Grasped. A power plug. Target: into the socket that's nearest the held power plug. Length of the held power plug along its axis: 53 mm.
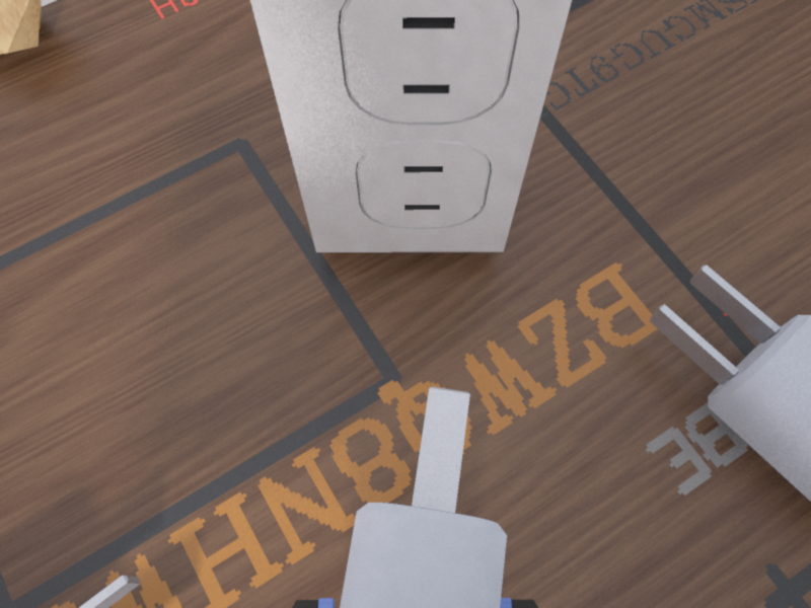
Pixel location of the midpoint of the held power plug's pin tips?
x=447, y=400
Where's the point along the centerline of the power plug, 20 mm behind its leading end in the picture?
x=430, y=526
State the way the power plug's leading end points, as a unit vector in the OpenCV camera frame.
[0.16, -0.92, 0.37]
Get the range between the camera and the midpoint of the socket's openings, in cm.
12.9 cm
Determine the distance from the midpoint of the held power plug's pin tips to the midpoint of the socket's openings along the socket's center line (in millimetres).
38
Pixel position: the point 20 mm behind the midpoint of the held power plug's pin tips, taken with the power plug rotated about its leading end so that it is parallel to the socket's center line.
x=451, y=528
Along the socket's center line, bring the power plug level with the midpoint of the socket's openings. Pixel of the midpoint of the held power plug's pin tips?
x=442, y=197
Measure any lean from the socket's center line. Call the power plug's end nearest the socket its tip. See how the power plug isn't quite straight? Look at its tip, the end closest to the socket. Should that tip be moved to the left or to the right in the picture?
Left
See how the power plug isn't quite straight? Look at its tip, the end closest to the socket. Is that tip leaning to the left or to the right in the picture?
Right
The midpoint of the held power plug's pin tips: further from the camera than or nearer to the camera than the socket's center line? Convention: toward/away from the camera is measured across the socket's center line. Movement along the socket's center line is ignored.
further
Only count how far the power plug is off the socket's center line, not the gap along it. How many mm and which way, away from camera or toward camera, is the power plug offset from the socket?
3 mm away from the camera.
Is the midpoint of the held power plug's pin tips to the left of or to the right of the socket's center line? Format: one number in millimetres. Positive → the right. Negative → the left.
4
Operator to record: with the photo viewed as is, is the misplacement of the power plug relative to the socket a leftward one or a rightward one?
Rightward
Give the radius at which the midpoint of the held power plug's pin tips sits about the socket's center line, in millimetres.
5
